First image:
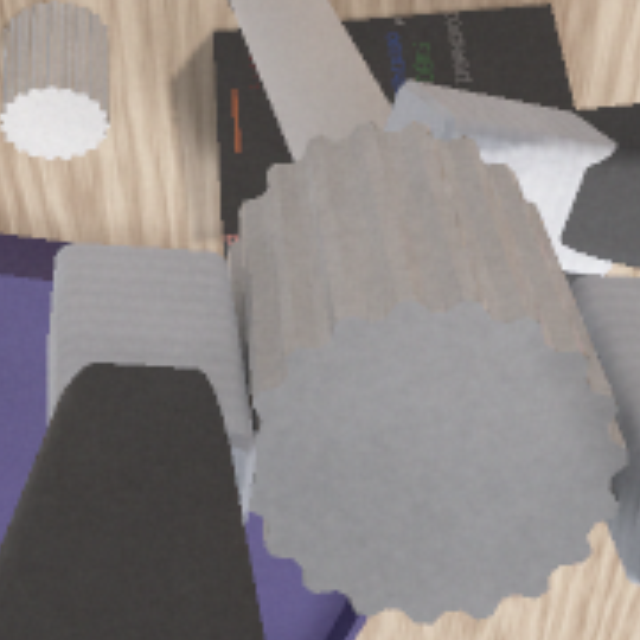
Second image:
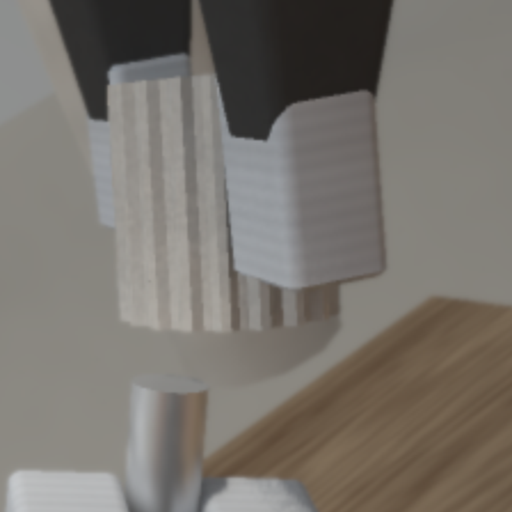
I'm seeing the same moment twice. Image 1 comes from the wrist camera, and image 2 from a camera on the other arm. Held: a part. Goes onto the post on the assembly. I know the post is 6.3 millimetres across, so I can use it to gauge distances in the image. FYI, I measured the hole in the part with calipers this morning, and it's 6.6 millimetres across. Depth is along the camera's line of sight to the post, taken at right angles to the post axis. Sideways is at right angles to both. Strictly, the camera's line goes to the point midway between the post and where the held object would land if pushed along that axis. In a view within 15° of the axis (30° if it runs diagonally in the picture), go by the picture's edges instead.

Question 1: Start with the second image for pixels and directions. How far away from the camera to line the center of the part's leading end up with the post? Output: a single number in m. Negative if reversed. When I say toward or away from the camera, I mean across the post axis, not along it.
-0.0090
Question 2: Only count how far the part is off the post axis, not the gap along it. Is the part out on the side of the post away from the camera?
Yes
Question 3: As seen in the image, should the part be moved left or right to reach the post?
Left
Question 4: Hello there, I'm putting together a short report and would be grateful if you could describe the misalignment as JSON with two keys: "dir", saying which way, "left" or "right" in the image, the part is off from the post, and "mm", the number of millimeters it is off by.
{"dir": "right", "mm": 4.4}
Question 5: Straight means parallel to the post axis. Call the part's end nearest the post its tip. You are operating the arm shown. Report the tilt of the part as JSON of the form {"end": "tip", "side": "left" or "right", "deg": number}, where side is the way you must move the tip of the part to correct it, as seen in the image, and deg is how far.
{"end": "tip", "side": "left", "deg": 7}
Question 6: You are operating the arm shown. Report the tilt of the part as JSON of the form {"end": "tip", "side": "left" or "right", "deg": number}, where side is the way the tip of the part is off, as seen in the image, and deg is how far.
{"end": "tip", "side": "right", "deg": 7}
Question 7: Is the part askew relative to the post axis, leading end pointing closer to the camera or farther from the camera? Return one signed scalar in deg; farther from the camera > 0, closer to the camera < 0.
-1
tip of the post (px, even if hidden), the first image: (452, 356)
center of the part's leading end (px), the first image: (386, 264)
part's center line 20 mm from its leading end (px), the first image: (428, 457)
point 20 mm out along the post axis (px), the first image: (536, 525)
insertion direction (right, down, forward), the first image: [0.01, -0.25, 0.97]
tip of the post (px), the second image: (170, 383)
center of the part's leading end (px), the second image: (227, 312)
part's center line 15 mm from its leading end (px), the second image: (220, 144)
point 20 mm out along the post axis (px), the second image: (186, 143)
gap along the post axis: 0.0047 m
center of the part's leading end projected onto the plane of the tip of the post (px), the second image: (223, 363)
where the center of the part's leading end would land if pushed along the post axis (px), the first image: (372, 234)
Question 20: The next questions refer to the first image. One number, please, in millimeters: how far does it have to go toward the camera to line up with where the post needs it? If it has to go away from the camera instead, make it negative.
-9.9 mm
